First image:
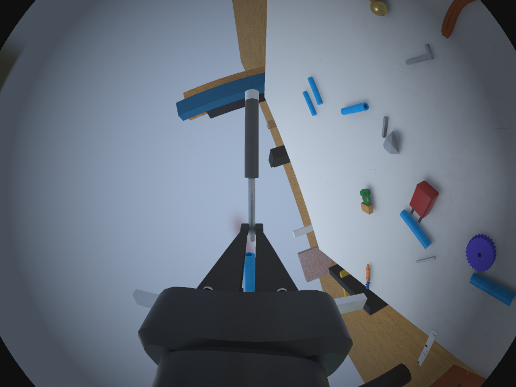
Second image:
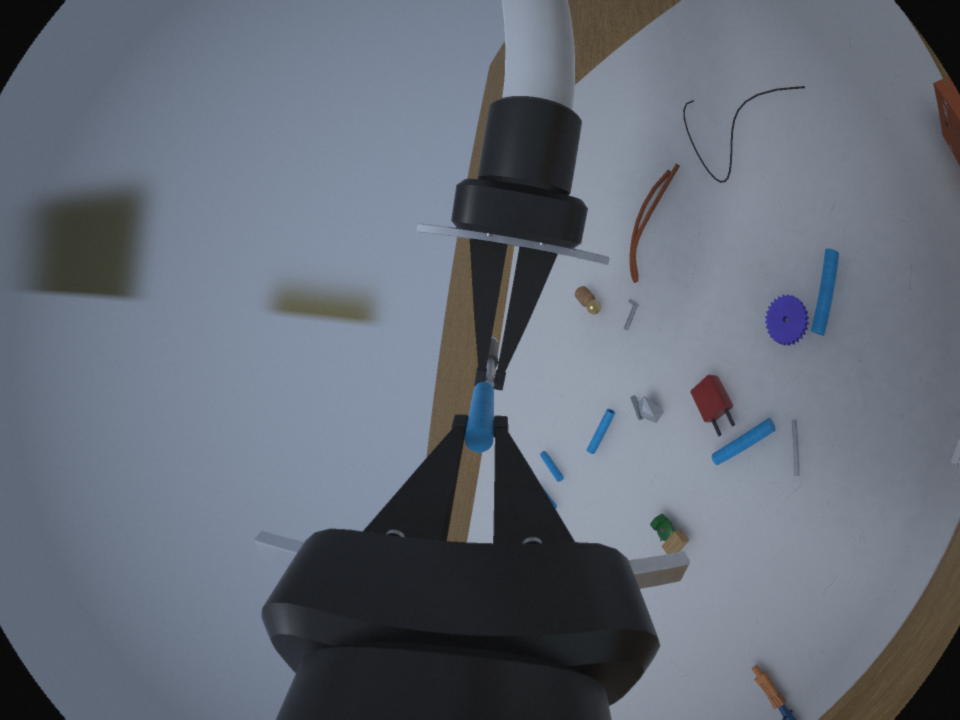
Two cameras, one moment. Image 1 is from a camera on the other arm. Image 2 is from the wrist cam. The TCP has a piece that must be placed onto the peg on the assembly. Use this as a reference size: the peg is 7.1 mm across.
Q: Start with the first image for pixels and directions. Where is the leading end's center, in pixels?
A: [248, 254]
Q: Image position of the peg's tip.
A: [252, 240]
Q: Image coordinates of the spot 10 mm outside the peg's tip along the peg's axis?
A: [252, 249]
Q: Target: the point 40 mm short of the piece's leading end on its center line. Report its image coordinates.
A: [249, 285]
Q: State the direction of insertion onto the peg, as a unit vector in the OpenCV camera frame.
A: [0.00, -0.99, -0.10]
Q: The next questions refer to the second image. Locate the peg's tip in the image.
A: [489, 384]
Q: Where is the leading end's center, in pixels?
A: [483, 391]
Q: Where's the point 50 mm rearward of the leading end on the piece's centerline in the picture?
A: [480, 420]
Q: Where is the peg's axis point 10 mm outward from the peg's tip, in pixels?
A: [489, 389]
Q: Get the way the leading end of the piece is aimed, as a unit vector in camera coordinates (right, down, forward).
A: [0.04, -0.25, 0.97]
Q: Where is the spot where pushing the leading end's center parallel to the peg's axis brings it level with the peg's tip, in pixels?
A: [484, 383]
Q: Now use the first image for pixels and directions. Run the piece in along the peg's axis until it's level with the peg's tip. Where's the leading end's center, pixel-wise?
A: [248, 240]
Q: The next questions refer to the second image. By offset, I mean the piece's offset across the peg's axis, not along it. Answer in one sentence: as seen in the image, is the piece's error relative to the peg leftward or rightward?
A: Its error is leftward.
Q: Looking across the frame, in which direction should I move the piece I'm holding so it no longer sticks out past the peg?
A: To the right.
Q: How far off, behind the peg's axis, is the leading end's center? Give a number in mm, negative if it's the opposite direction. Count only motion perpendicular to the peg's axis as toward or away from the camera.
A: -0.3
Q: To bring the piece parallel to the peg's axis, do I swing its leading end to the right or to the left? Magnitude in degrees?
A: 0°
